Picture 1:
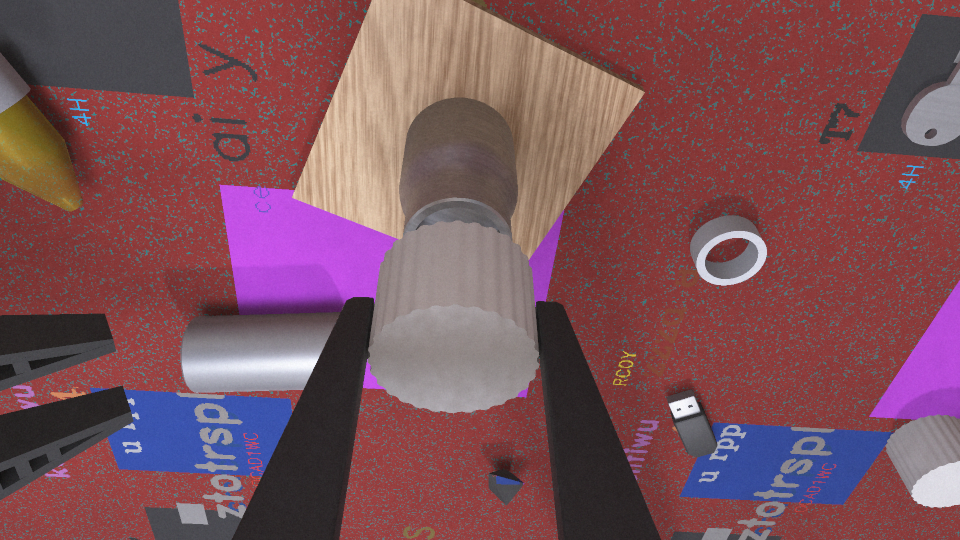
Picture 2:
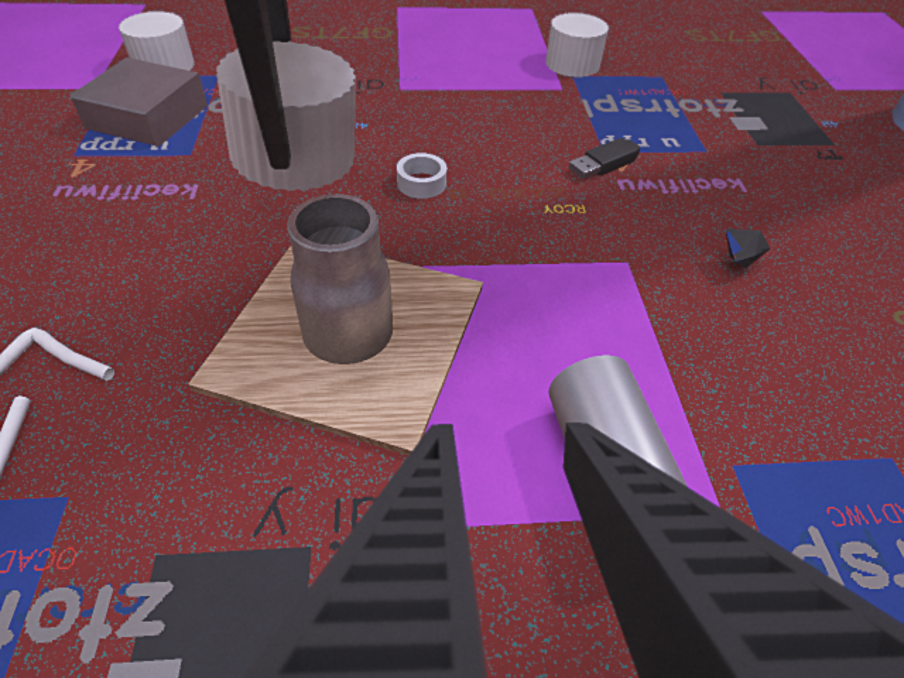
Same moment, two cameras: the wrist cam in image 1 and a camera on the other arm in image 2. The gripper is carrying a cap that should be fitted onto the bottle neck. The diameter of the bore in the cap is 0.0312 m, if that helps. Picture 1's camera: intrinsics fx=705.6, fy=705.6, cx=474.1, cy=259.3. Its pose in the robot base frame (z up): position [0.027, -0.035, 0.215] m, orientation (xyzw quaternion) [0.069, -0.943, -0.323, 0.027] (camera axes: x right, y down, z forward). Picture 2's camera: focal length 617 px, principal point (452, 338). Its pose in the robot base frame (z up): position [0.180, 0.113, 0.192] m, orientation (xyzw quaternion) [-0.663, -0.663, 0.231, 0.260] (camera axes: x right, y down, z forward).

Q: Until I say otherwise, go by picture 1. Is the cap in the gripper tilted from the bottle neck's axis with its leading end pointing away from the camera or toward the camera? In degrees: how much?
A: Toward, 5°
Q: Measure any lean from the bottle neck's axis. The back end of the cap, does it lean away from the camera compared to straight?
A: Yes
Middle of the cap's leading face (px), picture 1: (455, 279)
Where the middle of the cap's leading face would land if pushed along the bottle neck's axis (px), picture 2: (305, 222)
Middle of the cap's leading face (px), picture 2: (293, 154)
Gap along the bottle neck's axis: 25.8 mm
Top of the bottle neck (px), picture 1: (457, 245)
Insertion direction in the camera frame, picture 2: [-0.04, 0.65, 0.76]
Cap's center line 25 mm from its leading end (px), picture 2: (287, 73)
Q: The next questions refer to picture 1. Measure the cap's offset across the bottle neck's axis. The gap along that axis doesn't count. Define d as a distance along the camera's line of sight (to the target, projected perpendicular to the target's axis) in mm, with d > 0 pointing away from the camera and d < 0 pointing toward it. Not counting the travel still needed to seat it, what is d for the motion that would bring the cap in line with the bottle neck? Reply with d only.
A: 9.1
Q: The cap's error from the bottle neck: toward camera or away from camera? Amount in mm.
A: Toward camera, 9.1 mm.
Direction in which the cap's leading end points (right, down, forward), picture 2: [-0.13, 0.65, 0.75]
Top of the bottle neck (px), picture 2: (333, 220)
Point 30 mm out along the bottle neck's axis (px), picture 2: (322, 140)
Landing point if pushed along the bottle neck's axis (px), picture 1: (457, 217)
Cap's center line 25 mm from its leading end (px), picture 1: (453, 361)
